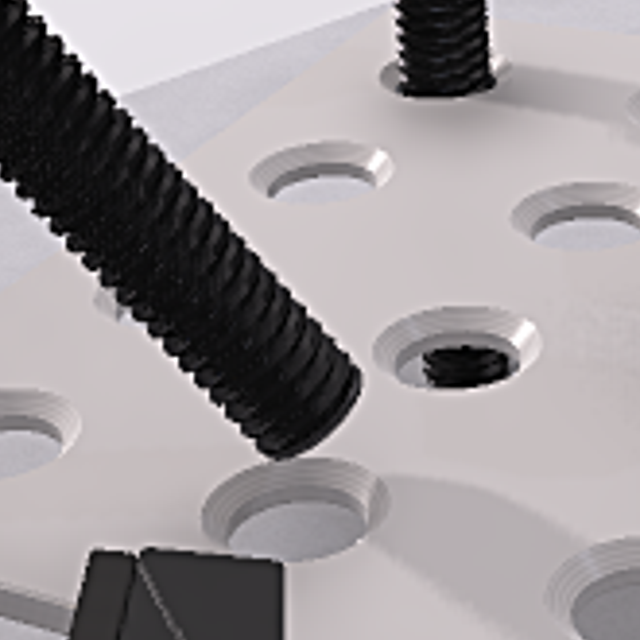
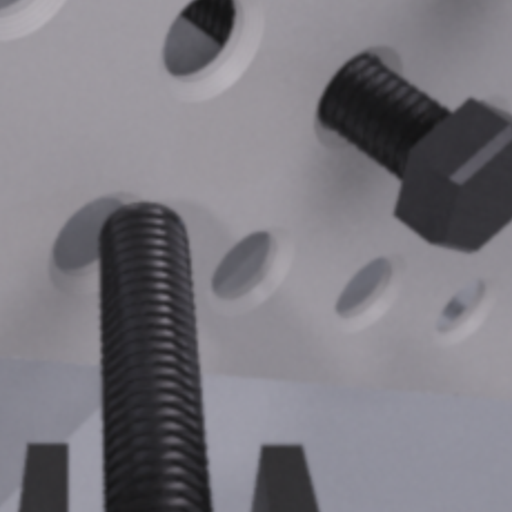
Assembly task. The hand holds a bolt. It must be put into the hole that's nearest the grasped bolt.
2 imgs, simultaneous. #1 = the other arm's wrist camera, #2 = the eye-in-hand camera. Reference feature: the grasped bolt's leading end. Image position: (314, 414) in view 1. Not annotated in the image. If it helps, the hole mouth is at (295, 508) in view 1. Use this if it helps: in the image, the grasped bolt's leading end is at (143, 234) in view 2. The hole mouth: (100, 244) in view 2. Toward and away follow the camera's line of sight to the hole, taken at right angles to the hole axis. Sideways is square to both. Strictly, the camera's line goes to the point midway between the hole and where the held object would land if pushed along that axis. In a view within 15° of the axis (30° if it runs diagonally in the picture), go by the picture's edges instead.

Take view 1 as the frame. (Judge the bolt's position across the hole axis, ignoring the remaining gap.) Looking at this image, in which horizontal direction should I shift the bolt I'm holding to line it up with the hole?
To the left.
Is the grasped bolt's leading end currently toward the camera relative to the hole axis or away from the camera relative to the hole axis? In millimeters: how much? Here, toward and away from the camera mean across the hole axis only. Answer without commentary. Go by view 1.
Away, 5 mm
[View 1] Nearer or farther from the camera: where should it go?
nearer
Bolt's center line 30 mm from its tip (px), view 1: (91, 174)
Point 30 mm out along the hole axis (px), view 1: (257, 202)
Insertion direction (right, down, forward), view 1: [0.09, 0.86, 0.50]
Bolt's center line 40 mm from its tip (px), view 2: (155, 464)
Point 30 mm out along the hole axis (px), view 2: (234, 377)
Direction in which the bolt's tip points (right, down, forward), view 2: [-0.01, -0.69, 0.73]
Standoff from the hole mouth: 6 mm
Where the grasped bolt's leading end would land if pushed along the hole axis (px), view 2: (116, 209)
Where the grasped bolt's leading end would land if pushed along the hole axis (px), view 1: (321, 474)
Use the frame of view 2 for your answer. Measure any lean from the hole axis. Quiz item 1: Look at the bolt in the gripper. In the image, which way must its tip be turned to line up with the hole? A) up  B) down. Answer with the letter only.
B
